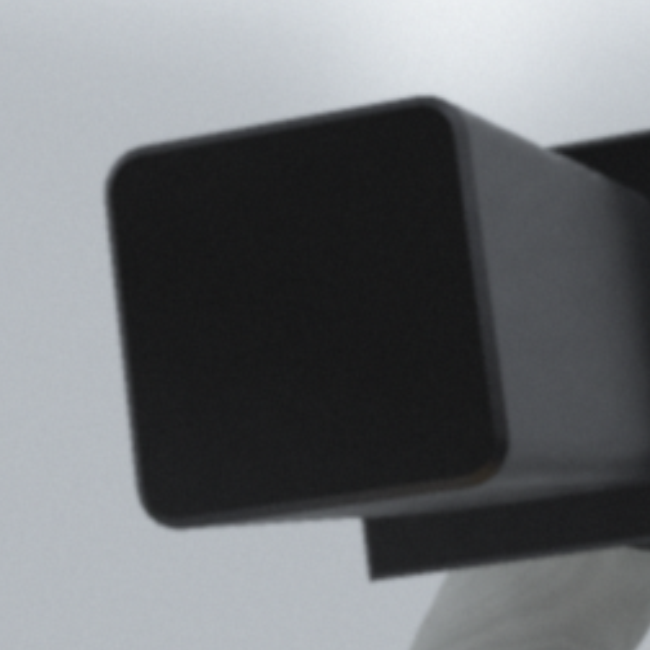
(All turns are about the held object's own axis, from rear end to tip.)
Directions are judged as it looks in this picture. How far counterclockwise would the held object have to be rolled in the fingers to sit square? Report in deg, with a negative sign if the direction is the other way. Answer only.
-4.8
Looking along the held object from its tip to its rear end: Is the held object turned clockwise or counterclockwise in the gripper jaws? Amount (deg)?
Counterclockwise, 4.8 degrees
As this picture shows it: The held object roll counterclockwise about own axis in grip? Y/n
Yes
